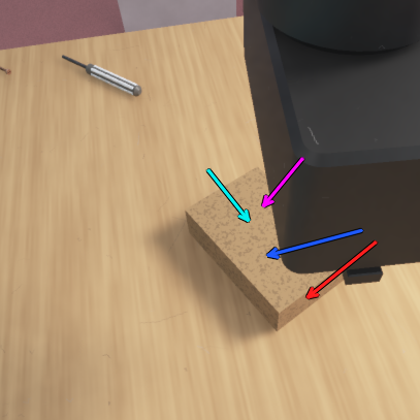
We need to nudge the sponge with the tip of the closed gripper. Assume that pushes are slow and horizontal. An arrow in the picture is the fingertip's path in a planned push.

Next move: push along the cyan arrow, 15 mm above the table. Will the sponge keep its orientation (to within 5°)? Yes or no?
Yes
